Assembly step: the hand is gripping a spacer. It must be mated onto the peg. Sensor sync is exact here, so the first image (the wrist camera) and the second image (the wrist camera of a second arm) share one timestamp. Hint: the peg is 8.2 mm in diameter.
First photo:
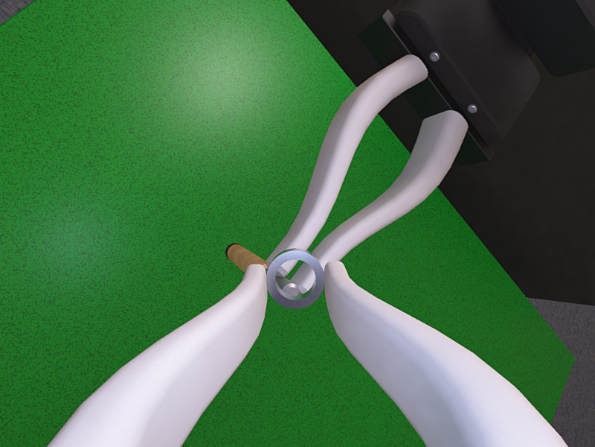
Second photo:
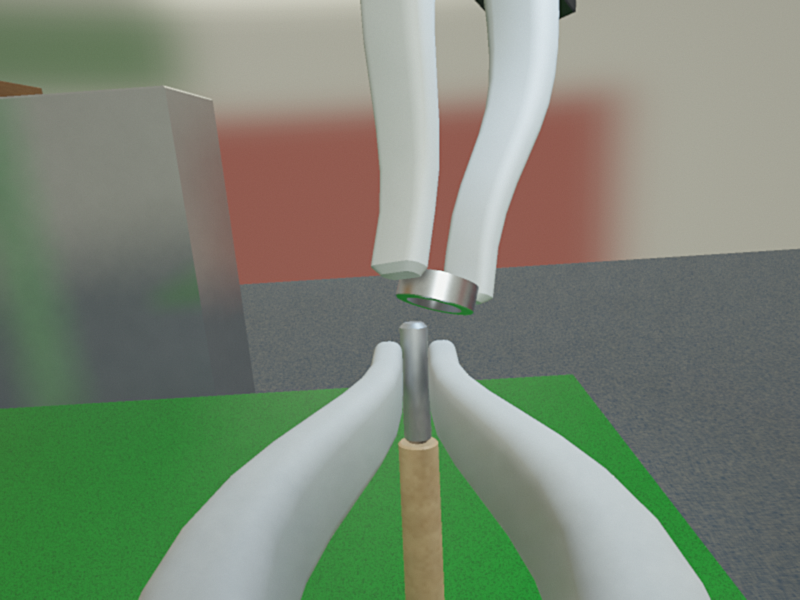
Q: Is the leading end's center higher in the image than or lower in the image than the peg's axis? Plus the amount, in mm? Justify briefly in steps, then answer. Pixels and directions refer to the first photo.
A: Leading end at [295, 276], peg at [291, 293]
Gap along the axis ≈ 5.4 mm
Pushed straight on, it lands at [290, 273]
Its miss has a component of 20.4 px up in the image
Scale that way ≈ 2.37 px/mm
Offset = 20.4 / 2.37 = 8.6 mm
=> higher, 8.6 mm
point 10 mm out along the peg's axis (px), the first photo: [300, 300]
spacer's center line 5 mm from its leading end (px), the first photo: [295, 278]
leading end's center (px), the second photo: [434, 305]
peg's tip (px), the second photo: [413, 322]
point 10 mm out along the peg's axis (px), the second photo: [411, 288]
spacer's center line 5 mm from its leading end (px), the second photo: [438, 288]
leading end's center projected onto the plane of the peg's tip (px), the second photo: [434, 324]
